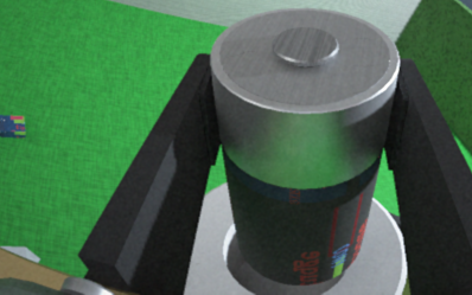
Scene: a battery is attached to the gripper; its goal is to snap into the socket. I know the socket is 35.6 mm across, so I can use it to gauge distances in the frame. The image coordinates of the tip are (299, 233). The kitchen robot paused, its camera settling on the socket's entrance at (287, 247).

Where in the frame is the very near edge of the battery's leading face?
(299, 286)

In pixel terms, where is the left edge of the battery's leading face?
(237, 231)

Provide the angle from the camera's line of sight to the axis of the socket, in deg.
29

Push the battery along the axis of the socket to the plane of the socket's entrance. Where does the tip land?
(299, 248)

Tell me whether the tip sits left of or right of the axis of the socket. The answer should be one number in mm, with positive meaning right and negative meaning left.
+3.2

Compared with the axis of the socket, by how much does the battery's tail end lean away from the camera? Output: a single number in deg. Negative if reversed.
0

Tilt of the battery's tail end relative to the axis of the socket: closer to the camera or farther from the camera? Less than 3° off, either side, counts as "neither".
neither
